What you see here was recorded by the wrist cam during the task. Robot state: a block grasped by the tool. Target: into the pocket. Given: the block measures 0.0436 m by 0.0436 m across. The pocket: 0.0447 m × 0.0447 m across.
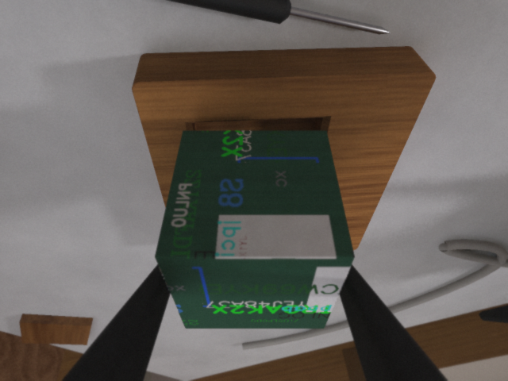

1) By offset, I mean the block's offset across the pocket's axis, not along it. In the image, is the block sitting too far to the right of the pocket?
No
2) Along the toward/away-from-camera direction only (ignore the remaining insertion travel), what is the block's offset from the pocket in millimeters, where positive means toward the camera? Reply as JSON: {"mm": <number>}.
{"mm": 6.1}
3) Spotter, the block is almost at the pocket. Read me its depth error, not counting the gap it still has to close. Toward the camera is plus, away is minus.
+6.1 mm
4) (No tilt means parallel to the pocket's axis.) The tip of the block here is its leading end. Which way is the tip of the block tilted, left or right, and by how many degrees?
Right, 5 degrees
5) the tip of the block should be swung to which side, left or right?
left
